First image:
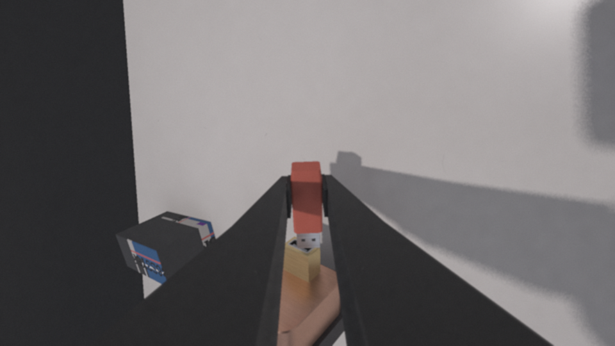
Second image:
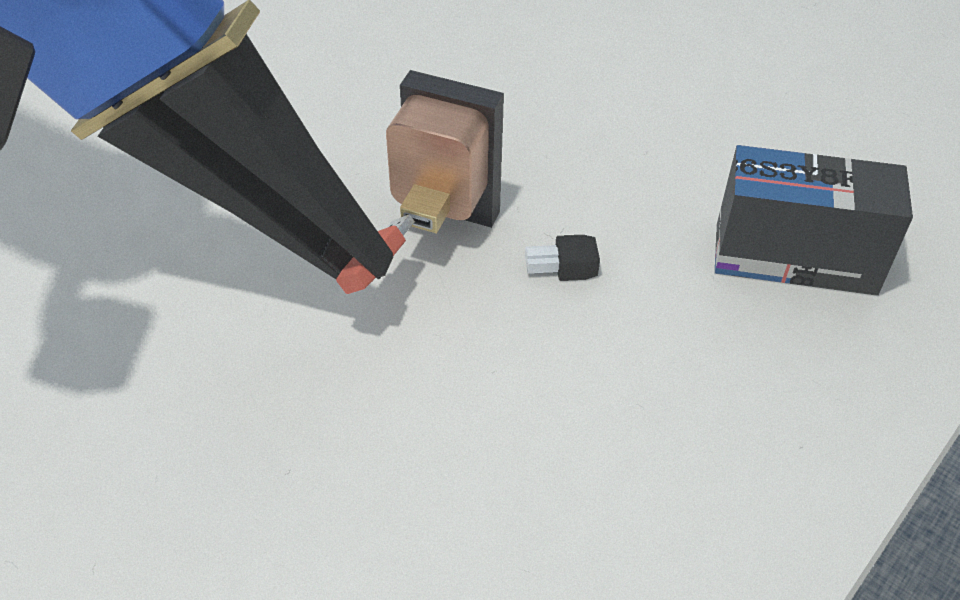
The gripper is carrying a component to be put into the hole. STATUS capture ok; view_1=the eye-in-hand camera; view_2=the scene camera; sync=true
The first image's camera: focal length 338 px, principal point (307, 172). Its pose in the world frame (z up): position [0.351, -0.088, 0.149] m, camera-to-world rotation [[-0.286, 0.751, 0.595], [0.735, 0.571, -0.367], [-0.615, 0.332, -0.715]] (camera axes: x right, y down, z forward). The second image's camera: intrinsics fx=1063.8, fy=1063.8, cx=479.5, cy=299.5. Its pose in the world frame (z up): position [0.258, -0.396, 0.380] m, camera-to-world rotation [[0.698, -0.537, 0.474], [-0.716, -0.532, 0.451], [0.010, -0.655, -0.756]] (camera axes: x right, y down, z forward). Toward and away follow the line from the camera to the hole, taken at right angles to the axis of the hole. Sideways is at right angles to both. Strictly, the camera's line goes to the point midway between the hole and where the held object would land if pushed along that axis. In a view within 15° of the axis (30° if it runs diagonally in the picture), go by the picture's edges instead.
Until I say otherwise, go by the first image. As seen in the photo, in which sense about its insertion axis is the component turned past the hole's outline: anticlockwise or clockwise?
anticlockwise

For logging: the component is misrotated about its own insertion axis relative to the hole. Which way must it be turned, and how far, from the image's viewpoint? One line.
clockwise 38.9 degrees

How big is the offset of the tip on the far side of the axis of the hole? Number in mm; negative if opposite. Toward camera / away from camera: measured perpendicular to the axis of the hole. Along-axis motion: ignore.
-4

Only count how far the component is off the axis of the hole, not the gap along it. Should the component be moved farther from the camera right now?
Yes

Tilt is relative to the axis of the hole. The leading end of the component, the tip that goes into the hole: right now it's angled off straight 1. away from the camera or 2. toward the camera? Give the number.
1
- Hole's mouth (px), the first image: (300, 245)
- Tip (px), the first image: (308, 245)
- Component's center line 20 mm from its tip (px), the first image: (307, 215)
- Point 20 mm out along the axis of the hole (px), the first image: (299, 213)
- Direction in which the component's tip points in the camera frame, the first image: [0.03, 0.86, 0.51]
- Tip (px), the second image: (403, 221)
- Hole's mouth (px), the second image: (418, 220)
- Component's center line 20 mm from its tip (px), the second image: (382, 246)
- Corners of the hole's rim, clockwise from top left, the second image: (405, 213), (430, 220), (430, 228), (405, 221)
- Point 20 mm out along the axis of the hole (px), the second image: (400, 250)
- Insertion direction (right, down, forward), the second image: [0.36, -0.70, 0.61]
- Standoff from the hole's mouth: 3 mm
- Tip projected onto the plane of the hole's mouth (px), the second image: (406, 216)
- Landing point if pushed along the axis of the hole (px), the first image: (308, 250)

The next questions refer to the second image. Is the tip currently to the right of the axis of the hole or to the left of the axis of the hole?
Left
